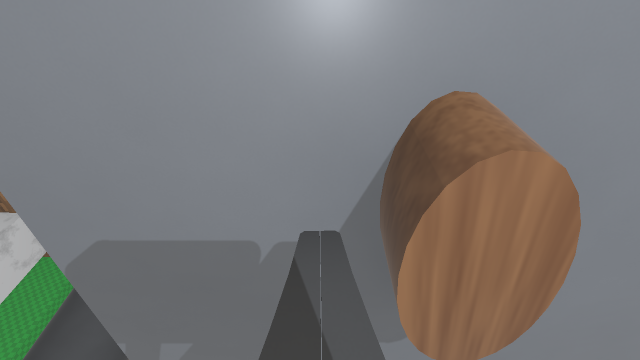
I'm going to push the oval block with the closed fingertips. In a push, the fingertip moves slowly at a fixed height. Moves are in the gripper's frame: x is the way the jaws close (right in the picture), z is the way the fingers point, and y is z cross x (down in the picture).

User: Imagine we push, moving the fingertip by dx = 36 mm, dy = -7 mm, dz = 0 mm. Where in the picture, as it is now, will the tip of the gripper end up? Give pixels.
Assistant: [436, 218]

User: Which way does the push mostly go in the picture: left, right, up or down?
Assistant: right

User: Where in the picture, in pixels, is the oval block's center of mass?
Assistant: [458, 251]

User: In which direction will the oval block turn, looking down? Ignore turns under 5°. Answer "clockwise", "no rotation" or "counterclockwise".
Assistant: clockwise
